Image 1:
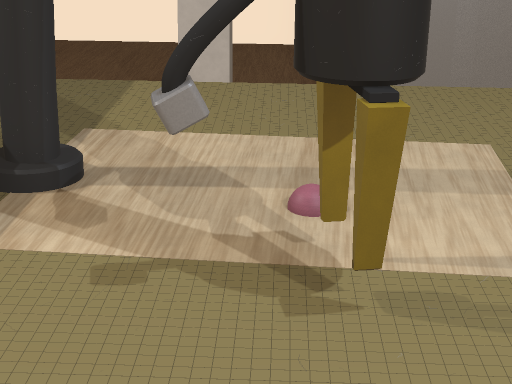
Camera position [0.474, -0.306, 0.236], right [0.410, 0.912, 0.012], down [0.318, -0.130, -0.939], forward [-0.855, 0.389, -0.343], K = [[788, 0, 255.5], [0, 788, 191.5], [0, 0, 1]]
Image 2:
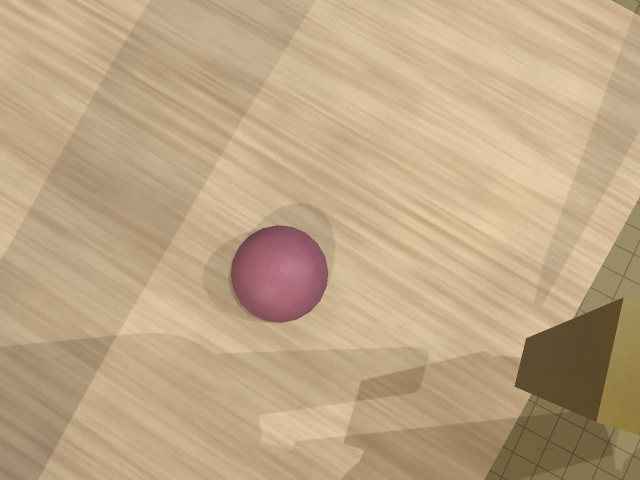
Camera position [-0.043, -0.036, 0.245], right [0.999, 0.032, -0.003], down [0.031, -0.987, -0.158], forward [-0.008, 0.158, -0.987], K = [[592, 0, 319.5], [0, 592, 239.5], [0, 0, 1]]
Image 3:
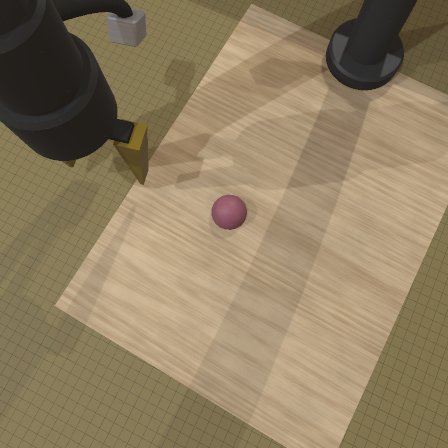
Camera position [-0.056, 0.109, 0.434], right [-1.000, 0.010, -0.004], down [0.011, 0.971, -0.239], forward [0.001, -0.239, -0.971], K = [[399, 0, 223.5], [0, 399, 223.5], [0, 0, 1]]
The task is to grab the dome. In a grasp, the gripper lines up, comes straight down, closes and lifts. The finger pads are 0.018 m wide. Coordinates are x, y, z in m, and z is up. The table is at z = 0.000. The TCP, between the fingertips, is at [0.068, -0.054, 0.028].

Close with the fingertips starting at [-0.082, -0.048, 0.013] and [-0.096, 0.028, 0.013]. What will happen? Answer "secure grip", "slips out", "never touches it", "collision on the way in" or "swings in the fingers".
never touches it
